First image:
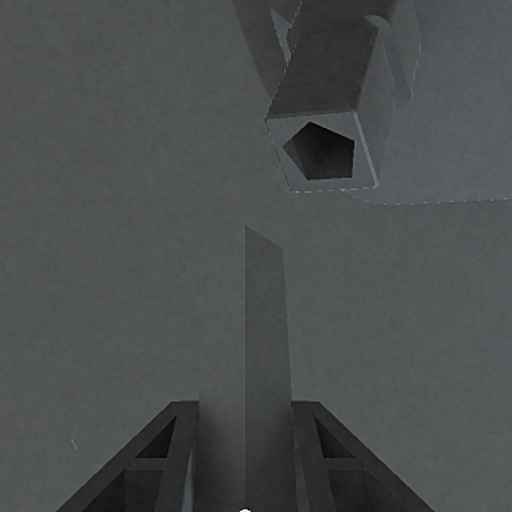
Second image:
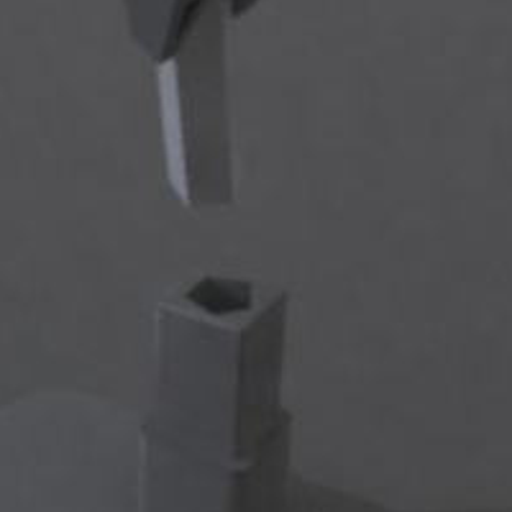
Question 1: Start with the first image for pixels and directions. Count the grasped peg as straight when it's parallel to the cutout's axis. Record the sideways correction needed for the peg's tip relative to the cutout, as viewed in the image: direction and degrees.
Right, 13°

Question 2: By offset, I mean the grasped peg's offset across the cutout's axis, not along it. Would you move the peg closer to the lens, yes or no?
Yes

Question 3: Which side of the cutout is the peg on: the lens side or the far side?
the far side

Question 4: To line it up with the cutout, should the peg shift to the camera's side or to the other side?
the camera's side

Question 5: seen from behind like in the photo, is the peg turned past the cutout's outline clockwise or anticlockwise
clockwise

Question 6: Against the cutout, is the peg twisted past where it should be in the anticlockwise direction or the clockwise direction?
clockwise

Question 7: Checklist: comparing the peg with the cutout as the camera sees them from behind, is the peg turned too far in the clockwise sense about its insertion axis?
Yes

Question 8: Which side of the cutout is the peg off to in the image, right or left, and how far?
Left, 5 mm

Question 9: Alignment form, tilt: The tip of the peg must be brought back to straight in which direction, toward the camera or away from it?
The tip must be brought back 13° toward the camera.

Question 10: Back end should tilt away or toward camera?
away

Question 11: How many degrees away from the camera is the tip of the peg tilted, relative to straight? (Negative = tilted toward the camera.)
13°
